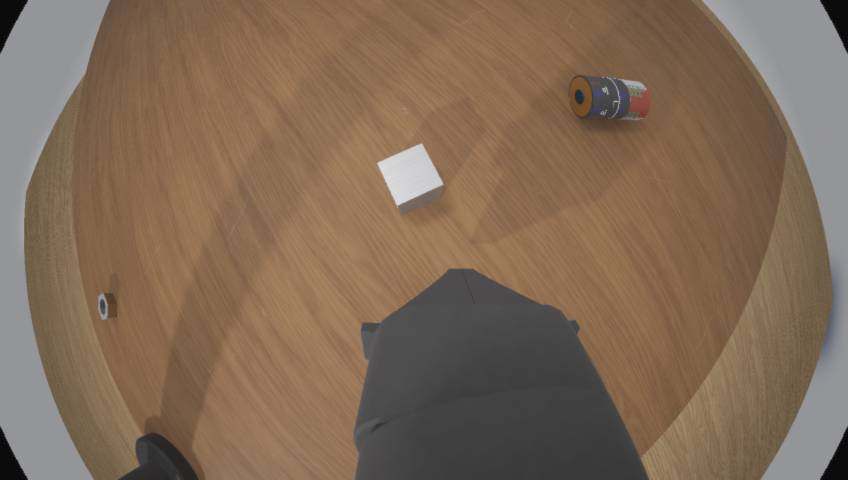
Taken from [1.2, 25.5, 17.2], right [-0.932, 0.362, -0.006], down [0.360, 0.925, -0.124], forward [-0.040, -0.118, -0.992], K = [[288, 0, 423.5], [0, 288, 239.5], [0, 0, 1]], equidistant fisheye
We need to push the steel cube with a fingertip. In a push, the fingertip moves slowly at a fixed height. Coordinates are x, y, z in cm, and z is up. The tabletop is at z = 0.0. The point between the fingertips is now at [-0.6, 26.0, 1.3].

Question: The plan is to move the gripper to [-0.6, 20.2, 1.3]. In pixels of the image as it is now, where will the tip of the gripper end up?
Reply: [422, 178]

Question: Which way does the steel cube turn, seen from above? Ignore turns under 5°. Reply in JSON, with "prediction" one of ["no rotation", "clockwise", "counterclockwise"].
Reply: {"prediction": "counterclockwise"}
